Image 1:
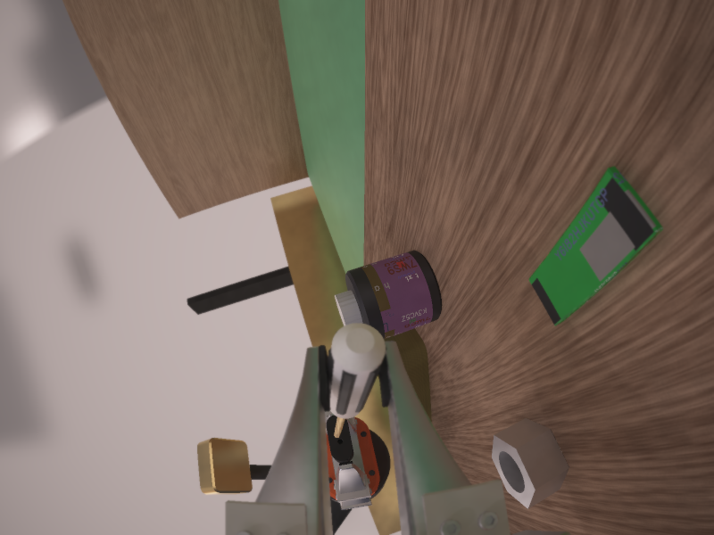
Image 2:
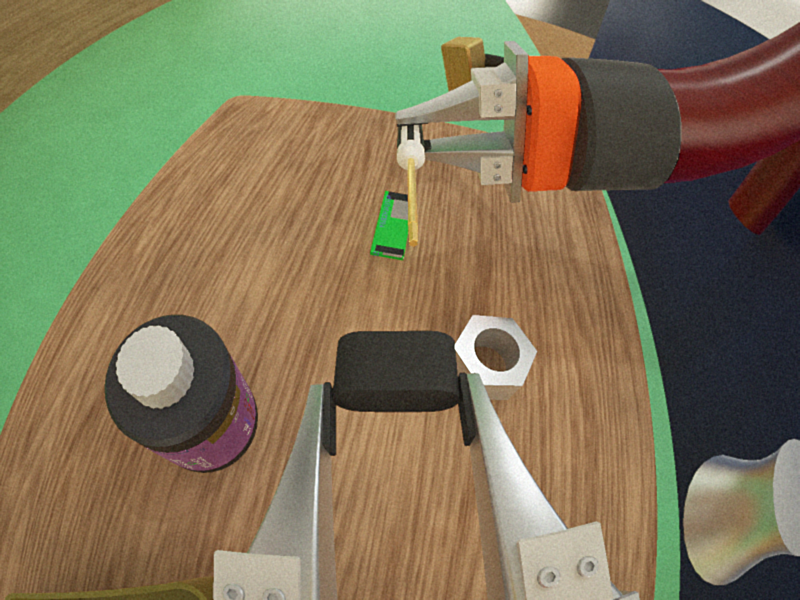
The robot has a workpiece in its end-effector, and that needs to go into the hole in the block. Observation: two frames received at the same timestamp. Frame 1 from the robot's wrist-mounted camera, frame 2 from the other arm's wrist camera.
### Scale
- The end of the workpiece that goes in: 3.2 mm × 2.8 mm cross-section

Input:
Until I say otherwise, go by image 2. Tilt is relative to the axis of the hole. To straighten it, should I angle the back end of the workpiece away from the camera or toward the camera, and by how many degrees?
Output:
Toward the camera, 7 degrees

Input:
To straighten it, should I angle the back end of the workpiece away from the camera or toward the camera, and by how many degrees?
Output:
Toward the camera, 7 degrees

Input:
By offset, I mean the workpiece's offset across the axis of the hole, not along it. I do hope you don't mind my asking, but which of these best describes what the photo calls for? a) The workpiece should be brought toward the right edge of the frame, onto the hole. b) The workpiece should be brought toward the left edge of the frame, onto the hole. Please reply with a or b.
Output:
b

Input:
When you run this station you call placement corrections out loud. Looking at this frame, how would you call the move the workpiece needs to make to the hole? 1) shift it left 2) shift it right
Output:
1
